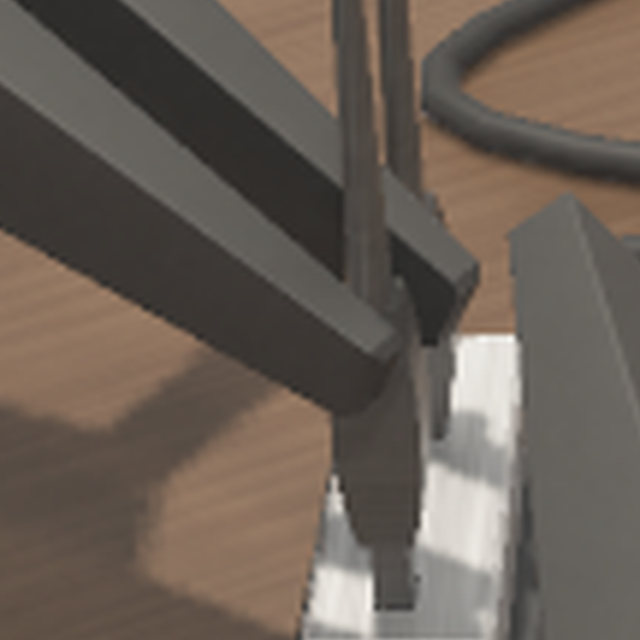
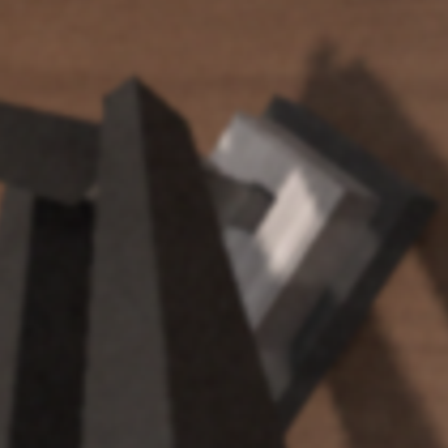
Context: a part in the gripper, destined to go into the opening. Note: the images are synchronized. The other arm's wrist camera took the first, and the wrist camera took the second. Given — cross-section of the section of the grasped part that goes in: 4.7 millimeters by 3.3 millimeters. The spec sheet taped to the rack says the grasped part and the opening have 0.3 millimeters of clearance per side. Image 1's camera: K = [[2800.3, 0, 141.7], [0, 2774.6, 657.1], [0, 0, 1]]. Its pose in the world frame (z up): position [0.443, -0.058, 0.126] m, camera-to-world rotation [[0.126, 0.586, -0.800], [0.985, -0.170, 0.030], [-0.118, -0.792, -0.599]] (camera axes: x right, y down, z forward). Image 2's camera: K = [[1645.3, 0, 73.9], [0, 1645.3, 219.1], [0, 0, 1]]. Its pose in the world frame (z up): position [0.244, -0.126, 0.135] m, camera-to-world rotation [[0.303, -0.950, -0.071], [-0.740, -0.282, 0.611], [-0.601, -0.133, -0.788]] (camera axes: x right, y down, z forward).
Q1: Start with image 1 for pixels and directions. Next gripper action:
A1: It's lined up and straight, so push it straight in.
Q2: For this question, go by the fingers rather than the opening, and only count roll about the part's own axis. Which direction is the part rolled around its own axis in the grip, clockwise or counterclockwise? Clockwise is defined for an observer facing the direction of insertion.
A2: counterclockwise
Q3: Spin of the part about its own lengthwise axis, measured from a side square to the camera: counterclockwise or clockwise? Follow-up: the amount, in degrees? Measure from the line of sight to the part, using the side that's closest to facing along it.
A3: Hard to tell from this view: probably between 15.0 degrees clockwise and 31.0 degrees counterclockwise. I'd look again from closer, or from another side.
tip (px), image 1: (395, 591)
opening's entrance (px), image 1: (395, 593)
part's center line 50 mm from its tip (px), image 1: (355, 93)
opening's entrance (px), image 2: (254, 208)
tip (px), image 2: (253, 208)
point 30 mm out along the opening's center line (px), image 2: (98, 166)
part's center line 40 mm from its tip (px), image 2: (35, 150)
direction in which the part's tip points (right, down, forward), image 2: [0.60, 0.13, 0.79]
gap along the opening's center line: 0 mm
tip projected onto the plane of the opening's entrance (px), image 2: (254, 208)
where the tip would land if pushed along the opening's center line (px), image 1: (395, 593)
